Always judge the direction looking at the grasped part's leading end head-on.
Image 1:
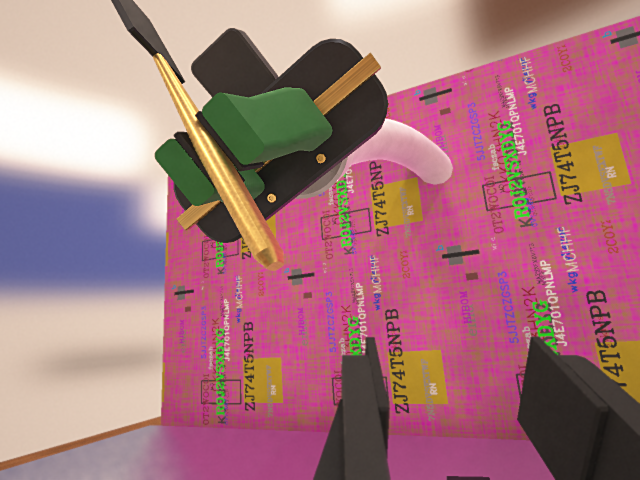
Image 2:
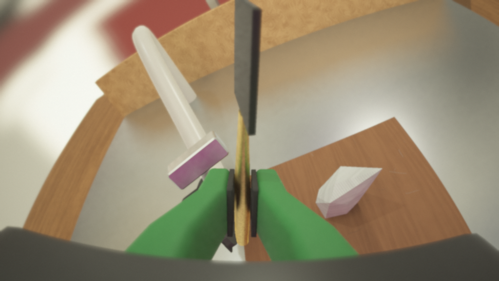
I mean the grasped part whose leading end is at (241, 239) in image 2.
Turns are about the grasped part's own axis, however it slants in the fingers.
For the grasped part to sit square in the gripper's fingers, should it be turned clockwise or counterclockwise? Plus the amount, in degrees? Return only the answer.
11° counterclockwise
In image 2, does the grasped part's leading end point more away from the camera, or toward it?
away
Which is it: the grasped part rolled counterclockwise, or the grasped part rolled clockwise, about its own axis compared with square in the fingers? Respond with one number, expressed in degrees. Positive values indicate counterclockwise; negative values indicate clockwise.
-11
